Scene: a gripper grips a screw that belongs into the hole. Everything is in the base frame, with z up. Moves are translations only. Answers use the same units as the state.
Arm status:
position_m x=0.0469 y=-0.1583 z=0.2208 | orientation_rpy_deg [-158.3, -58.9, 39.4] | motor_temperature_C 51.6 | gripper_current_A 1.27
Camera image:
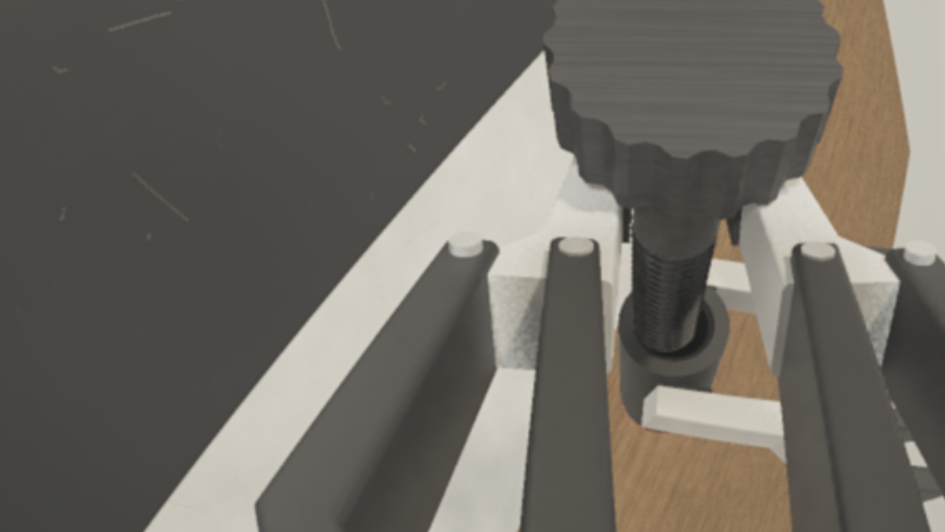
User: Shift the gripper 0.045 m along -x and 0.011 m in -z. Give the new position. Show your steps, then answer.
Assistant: Now at x=0.0469 y=-0.1583 z=0.2208
Move by x=-0.0450 y=0.0000 z=-0.0110
x: 0.0469 - 0.0450 = 0.0019
y: -0.1583 + 0.0000 = -0.1583
z: 0.2208 - 0.0110 = 0.2098
=> x=0.0019 y=-0.1583 z=0.2098
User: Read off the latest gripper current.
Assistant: 1.27 A
